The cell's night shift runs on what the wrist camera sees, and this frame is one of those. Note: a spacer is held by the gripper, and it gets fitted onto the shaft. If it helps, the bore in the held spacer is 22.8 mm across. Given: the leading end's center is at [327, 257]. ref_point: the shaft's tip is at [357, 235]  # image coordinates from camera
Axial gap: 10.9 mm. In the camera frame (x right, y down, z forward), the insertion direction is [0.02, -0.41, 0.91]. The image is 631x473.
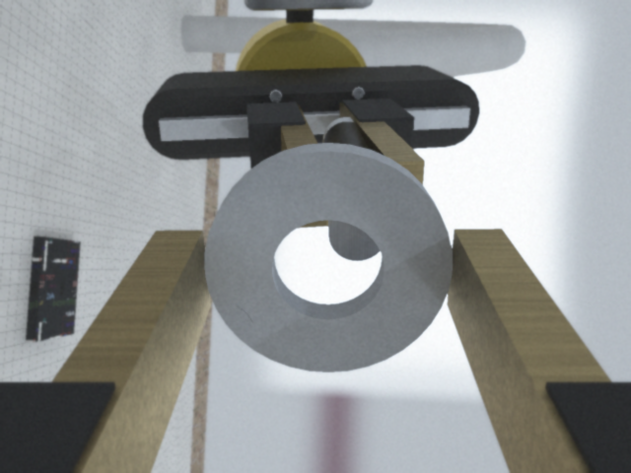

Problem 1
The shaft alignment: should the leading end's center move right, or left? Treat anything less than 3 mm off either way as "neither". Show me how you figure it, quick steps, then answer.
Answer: Leading end at [327, 257], shaft at [357, 235]
Gap along the axis ≈ 10.9 mm
Pushed straight on, it lands at [327, 236]
Its miss has a component of 30.0 px left
Scale that way ≈ 4.33 px/mm
Offset = 30.0 / 4.33 = 6.9 mm
Answer: right

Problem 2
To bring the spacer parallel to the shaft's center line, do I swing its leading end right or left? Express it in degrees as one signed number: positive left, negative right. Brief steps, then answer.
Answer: Leading end at [327, 257]
10 mm back along its center line: [328, 280]
If it were straight, that would be at [328, 280]
The difference has a component of 0.1 px right
At about 5.06 px/mm, that's 0.1 / 5.06 = 0.0 mm
Its rear end leans asin(0.0 / 10) = 0° that way
Answer: 0

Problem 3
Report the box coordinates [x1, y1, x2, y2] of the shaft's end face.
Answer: [328, 207, 387, 261]

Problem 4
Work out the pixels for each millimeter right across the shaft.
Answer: 4.3

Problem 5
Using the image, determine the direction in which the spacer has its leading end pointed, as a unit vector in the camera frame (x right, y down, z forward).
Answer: [0.02, -0.41, 0.91]

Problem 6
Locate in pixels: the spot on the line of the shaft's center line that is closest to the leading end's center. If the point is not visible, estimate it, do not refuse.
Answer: [360, 256]

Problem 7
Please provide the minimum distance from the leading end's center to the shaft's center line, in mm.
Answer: 6.9
